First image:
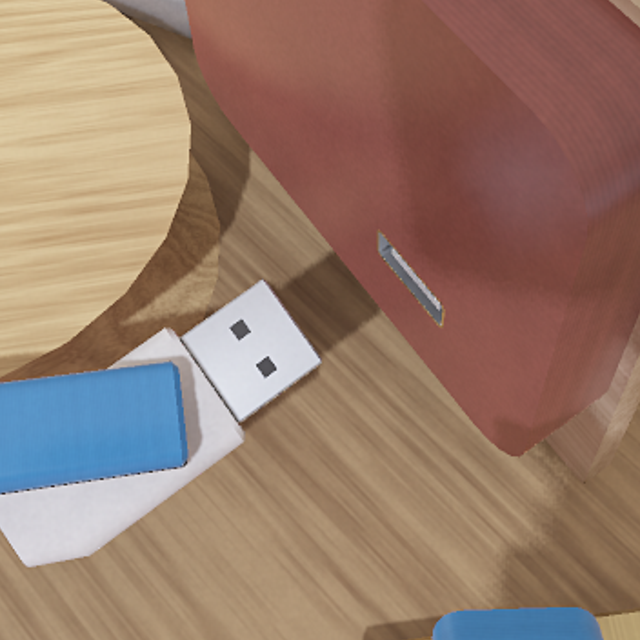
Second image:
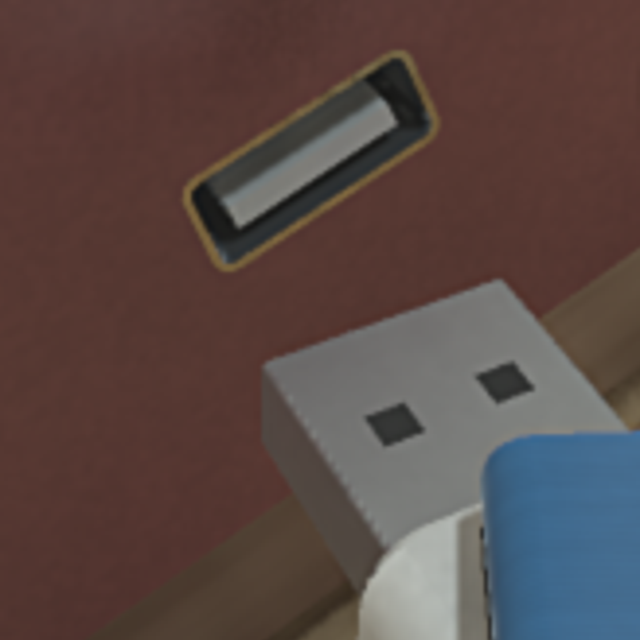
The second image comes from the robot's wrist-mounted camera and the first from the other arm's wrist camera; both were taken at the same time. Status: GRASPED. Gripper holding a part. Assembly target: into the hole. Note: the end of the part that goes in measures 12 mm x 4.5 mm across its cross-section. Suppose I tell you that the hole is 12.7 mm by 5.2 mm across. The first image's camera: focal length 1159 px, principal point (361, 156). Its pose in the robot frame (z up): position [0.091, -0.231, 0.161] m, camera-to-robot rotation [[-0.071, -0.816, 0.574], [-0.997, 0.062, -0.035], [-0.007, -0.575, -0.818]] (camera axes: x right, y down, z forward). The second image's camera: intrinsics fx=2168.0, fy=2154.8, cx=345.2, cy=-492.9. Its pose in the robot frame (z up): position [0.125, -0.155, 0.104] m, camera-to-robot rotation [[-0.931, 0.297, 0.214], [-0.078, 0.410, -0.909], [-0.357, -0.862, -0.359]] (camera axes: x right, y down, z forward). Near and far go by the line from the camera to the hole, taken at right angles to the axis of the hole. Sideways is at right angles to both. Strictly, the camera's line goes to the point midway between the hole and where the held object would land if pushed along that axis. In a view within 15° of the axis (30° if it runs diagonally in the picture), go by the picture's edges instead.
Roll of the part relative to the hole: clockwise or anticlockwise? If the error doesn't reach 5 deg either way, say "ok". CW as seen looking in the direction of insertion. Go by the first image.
clockwise

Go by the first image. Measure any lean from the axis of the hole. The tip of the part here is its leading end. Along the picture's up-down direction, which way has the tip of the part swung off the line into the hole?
Upward

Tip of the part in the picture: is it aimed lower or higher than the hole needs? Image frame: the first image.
higher

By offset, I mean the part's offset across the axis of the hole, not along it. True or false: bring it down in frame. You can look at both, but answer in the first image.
True

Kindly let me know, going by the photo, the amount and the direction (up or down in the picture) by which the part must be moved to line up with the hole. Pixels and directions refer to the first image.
Down, 3 mm

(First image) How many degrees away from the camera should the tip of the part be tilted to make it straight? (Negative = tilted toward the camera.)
8°

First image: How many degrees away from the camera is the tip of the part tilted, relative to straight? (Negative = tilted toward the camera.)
-8°

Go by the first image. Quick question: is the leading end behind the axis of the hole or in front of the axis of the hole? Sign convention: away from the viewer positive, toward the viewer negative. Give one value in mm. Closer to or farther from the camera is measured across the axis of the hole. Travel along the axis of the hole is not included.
+1

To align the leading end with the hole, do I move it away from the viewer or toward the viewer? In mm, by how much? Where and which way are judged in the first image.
toward, 1 mm

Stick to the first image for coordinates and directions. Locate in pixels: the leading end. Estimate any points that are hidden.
(293, 321)

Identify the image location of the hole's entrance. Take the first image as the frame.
(410, 278)

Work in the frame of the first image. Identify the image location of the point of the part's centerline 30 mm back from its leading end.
(77, 476)

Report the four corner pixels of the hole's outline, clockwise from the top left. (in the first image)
(379, 230), (443, 306), (441, 327), (379, 252)

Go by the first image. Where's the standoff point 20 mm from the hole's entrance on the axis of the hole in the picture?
(271, 367)

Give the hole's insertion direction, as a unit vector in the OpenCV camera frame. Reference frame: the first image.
[0.82, -0.48, 0.33]

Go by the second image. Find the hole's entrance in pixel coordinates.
(313, 159)

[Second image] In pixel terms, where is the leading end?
(382, 356)

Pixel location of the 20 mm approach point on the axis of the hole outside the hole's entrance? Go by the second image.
(504, 378)

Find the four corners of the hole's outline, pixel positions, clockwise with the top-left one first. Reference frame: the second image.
(185, 190), (400, 51), (435, 129), (225, 268)

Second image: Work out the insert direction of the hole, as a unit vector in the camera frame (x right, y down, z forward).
[-0.42, -0.20, 0.89]

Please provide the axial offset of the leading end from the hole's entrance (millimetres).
15 mm

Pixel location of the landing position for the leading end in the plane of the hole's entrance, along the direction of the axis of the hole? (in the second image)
(255, 196)

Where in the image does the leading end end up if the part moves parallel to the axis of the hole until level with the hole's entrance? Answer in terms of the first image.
(393, 258)
